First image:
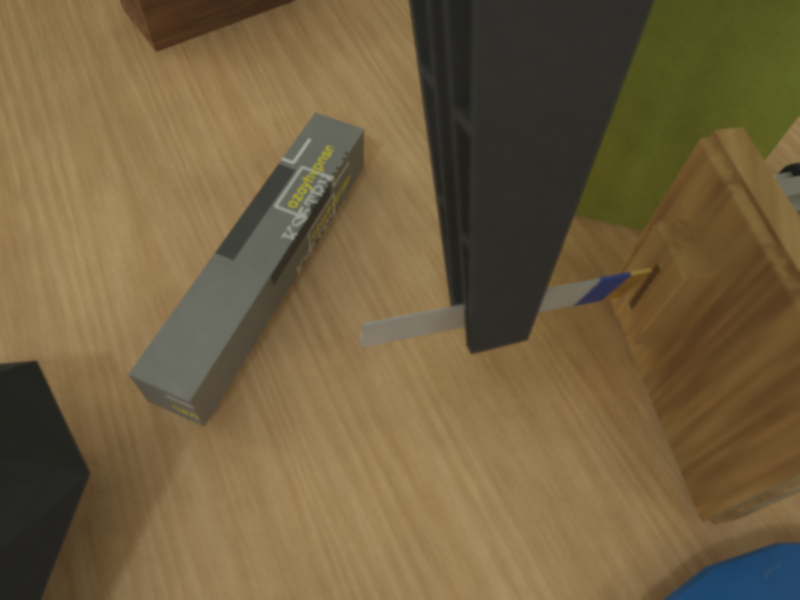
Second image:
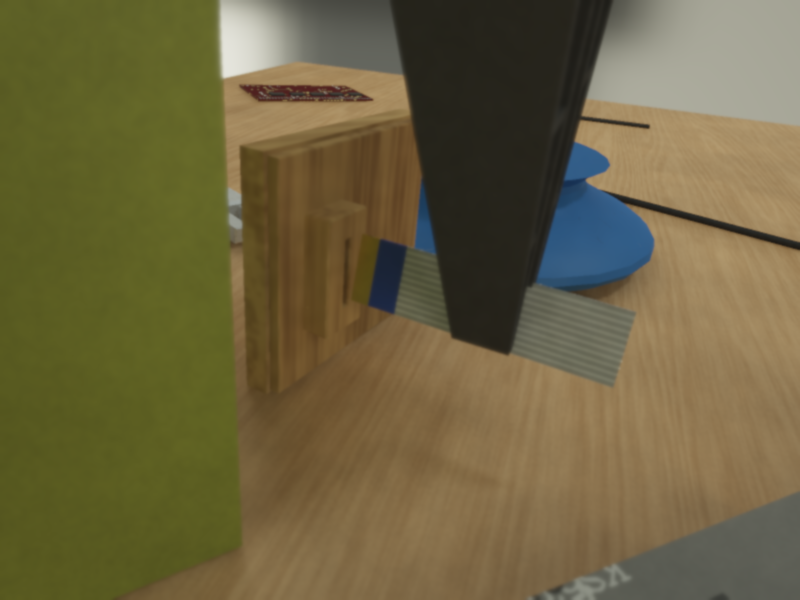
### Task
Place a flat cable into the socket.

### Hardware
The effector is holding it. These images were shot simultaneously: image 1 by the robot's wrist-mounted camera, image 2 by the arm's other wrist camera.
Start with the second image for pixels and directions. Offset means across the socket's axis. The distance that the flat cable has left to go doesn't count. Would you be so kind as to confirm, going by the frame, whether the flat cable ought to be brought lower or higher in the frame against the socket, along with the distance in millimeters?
Lower, 1.9 mm
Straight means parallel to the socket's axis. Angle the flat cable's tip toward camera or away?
away
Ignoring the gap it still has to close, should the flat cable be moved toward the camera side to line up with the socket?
No
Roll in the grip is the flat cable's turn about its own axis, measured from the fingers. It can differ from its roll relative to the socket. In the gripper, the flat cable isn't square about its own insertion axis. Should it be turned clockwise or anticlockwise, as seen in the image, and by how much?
anticlockwise, 28.9°
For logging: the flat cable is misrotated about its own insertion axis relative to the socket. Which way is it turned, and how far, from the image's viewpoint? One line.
clockwise 11.7 degrees
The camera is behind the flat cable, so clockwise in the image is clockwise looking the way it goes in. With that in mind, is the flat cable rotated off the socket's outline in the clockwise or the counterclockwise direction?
It's rotated off in the clockwise direction.
